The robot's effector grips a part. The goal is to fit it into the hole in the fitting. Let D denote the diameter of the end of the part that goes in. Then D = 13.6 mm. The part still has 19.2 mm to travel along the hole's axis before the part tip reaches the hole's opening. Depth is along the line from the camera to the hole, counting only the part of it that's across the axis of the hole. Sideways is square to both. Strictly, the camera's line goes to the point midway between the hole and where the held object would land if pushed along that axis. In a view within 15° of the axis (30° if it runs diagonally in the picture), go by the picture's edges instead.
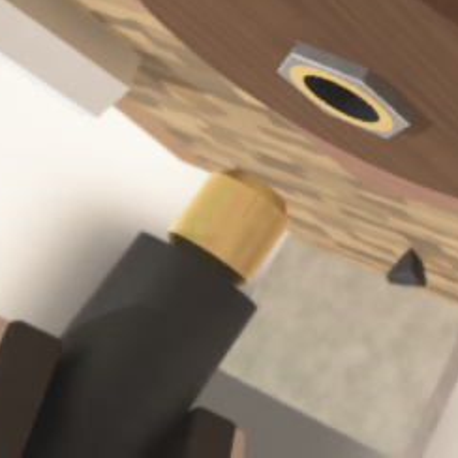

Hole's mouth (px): (341, 99)
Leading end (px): (258, 187)
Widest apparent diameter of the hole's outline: 87 px
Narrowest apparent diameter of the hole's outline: 25 px
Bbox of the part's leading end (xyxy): [231, 168, 286, 206]
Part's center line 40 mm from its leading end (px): (70, 449)
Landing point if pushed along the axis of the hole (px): (325, 79)
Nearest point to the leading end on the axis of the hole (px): (278, 205)

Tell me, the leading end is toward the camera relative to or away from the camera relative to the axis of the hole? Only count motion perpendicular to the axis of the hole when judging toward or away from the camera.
Toward

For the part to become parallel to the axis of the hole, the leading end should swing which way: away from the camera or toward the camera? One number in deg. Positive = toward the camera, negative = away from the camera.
1.7

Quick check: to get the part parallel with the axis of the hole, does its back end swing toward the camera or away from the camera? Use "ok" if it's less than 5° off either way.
ok

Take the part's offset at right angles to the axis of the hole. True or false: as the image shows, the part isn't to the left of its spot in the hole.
False

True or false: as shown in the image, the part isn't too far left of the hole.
False
